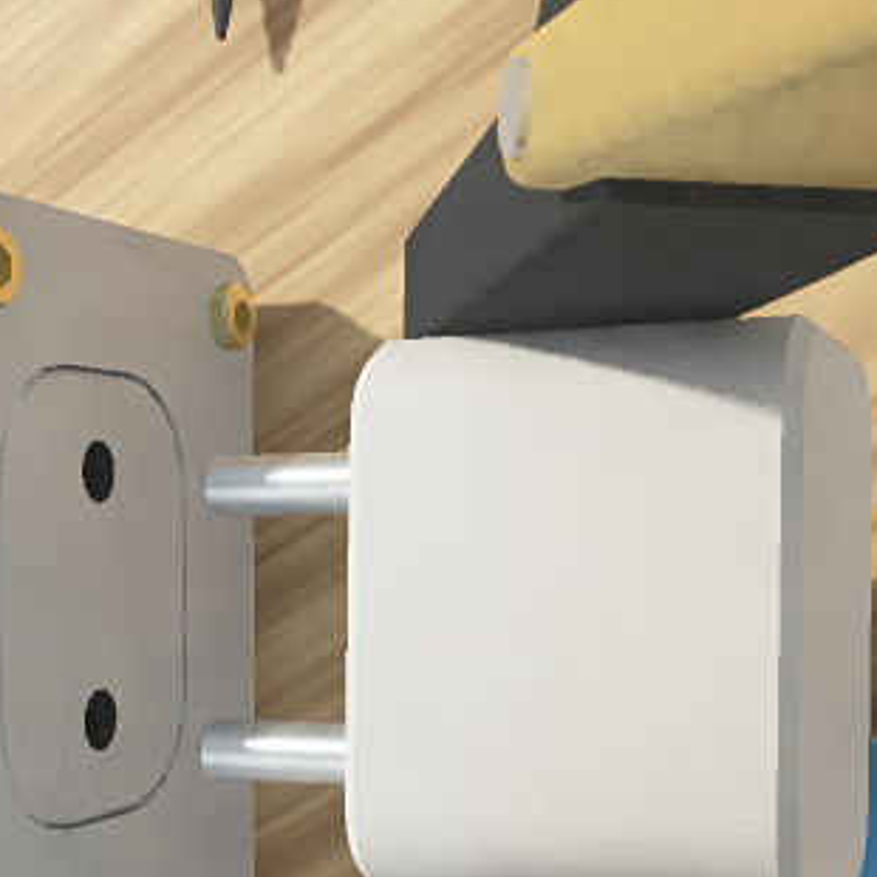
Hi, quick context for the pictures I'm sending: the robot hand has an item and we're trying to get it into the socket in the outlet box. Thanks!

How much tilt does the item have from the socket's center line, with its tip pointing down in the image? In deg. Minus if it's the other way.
1
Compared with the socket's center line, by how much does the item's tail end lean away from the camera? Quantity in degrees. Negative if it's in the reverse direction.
-1
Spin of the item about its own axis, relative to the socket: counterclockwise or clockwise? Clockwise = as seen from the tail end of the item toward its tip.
Clockwise
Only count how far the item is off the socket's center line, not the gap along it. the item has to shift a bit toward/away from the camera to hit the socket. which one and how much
away, 2.9 mm
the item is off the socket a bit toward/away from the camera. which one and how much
toward, 2.9 mm
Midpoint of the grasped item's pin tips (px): [211, 617]
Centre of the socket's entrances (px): [99, 596]
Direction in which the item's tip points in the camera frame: [-0.89, -0.01, 0.45]
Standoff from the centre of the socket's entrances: 11.2 mm
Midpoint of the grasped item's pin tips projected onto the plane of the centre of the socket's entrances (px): [79, 614]
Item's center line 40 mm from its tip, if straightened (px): [771, 630]
